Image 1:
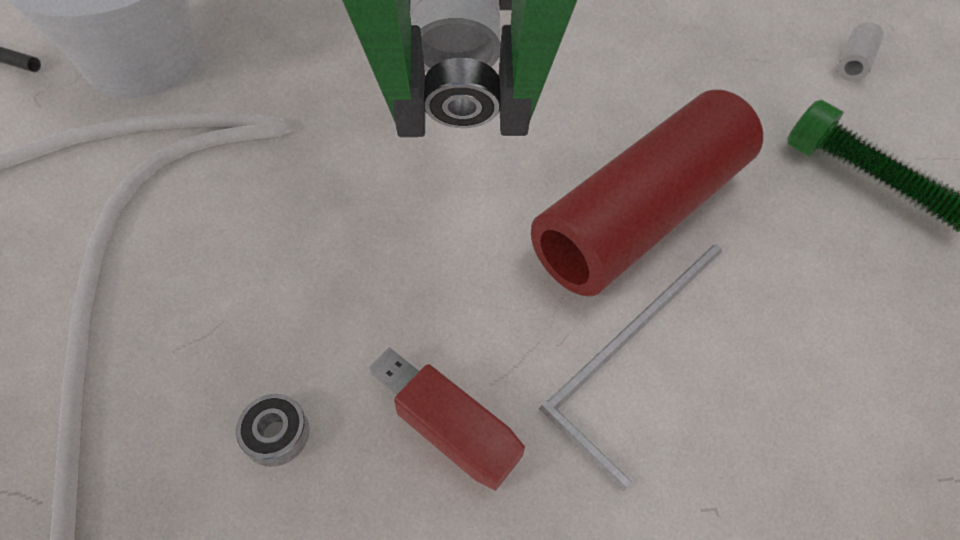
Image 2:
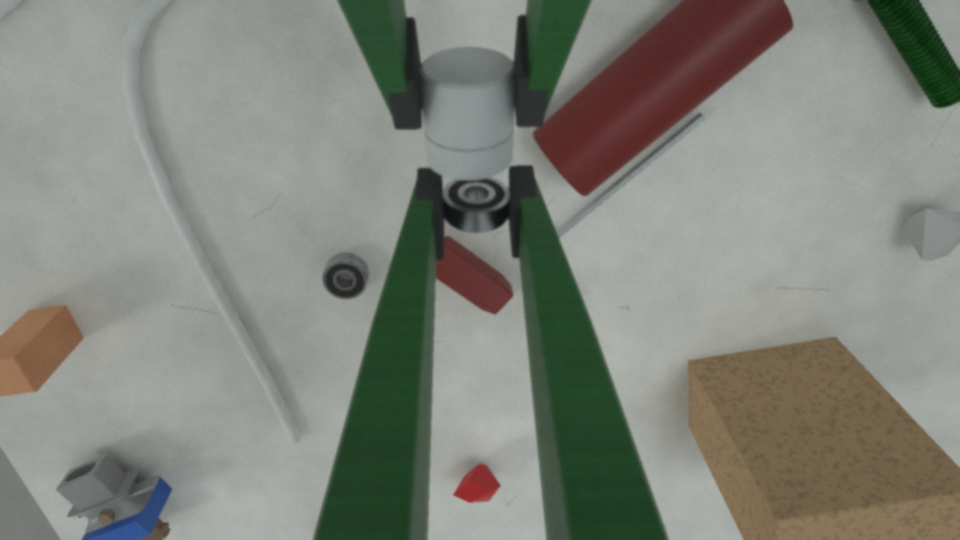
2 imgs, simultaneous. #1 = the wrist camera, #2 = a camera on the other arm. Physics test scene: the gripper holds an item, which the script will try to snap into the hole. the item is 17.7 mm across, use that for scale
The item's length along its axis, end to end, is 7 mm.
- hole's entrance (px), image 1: (455, 50)
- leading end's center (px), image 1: (462, 82)
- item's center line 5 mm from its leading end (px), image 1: (462, 101)
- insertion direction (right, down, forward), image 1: [-0.02, -0.94, 0.34]
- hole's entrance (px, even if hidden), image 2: (469, 155)
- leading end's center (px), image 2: (476, 192)
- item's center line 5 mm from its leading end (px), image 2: (476, 208)
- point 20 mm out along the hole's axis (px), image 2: (471, 219)
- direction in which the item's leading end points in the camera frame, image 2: [0.02, -0.75, -0.66]
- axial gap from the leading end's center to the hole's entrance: 10 mm
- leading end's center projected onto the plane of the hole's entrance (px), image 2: (475, 158)
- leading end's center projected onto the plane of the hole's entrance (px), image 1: (461, 46)
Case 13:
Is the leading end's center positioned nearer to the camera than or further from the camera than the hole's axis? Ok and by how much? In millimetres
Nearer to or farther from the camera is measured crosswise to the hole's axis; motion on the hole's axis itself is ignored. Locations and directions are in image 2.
nearer, 1 mm
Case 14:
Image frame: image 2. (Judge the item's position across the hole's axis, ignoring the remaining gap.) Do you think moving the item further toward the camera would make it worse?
Yes
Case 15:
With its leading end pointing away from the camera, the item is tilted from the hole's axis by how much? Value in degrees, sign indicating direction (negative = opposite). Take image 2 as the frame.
1
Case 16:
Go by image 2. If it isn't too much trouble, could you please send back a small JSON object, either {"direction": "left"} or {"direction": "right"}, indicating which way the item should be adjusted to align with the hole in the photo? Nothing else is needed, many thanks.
{"direction": "left"}
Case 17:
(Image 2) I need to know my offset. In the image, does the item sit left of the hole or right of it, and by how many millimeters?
Right of it, 2 mm
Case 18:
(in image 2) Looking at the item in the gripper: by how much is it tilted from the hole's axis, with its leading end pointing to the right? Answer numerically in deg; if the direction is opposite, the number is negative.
2
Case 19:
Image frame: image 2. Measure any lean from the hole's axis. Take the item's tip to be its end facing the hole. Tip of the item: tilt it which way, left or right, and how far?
2° to the left
